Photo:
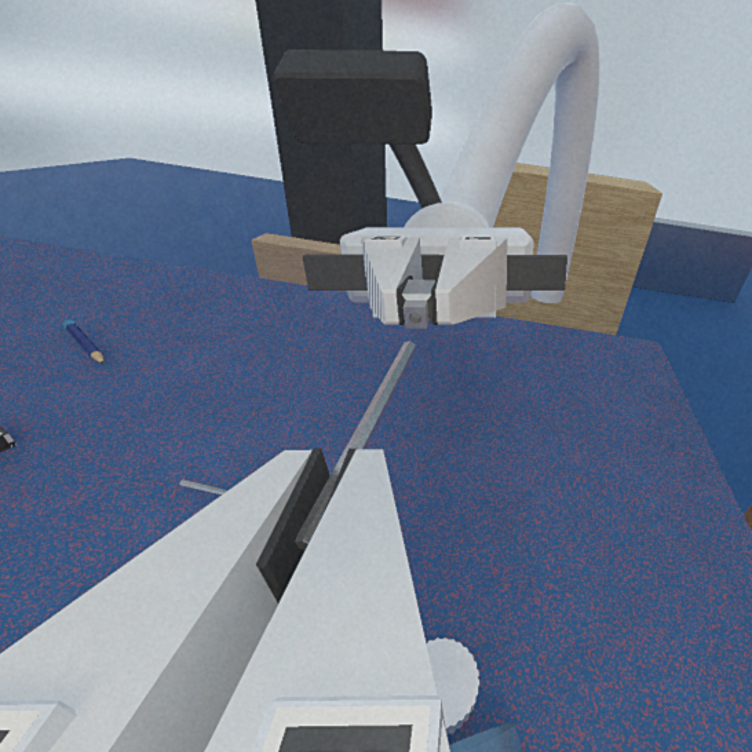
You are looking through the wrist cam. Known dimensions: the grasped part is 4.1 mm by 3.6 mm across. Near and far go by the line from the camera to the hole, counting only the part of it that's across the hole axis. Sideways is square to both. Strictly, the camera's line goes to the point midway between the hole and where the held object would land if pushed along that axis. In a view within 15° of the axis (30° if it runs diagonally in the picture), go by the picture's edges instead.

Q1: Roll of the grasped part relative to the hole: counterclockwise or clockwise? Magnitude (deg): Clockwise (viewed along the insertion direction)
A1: Hard to tell from this view: somewhere between 21.0 degrees clockwise and 10.0 degrees counterclockwise. I'd look again from closer, or from another side.
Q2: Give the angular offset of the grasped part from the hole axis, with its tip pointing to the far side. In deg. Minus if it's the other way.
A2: -7.0
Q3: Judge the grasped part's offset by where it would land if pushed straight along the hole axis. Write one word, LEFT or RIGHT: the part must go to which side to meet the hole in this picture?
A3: LEFT
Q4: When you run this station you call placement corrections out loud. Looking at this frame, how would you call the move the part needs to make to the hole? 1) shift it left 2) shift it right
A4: 1
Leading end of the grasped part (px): [410, 345]
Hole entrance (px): [415, 318]
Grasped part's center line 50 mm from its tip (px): [342, 473]
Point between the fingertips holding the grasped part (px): [341, 468]
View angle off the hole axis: 27.4 degrees
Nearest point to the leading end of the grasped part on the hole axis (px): [406, 344]
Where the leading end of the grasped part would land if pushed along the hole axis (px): [418, 319]
